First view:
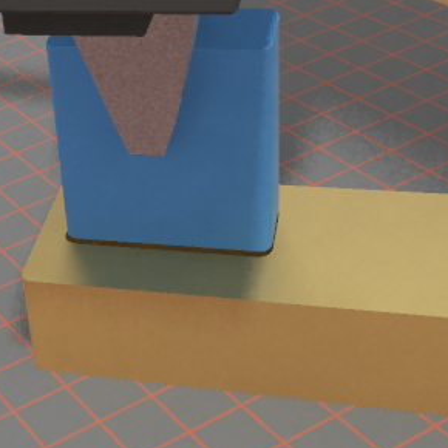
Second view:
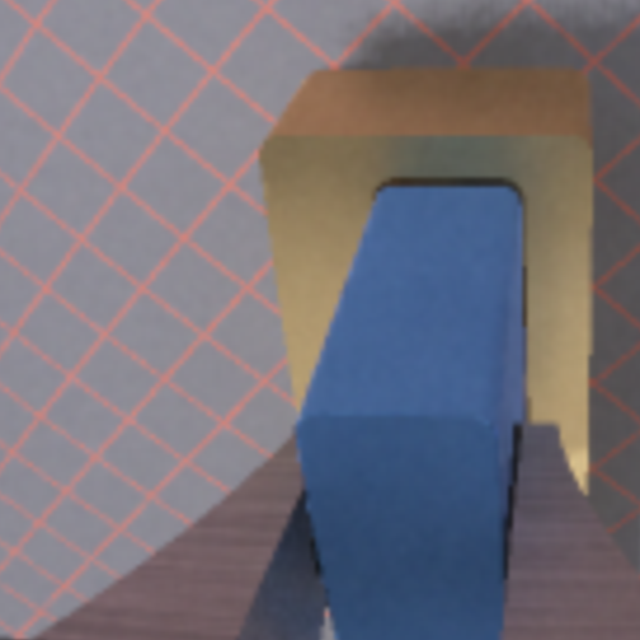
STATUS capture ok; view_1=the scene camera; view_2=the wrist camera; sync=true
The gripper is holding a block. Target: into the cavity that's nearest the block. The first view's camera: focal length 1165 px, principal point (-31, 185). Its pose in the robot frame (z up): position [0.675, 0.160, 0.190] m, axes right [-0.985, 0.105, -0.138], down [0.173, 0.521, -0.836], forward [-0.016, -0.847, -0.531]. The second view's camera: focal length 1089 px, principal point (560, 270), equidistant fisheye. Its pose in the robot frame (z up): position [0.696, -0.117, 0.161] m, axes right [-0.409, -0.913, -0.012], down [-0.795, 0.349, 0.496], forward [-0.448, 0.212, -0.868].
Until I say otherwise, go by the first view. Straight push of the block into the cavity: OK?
Yes. It's lined up and straight, so push it straight in.

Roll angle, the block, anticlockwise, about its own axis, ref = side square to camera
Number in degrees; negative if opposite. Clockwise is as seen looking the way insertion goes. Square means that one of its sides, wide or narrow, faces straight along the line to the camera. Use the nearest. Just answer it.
-12
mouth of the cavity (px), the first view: (171, 224)
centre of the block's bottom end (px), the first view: (172, 220)
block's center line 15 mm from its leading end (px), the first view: (169, 168)
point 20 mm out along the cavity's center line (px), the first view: (167, 153)
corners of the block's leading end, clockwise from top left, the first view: (84, 191), (279, 203), (270, 253), (64, 238)
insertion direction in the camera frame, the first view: [0.14, 0.84, 0.53]
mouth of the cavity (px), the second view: (455, 328)
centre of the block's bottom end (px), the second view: (454, 333)
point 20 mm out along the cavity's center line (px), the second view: (441, 409)
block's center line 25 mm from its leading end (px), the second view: (436, 439)
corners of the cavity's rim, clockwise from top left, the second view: (371, 177), (524, 177), (529, 456), (398, 454)
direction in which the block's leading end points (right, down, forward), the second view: [0.01, -0.50, 0.87]
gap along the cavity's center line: 1.0 mm
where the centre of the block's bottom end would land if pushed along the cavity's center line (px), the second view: (455, 329)
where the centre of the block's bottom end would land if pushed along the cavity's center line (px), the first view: (172, 224)
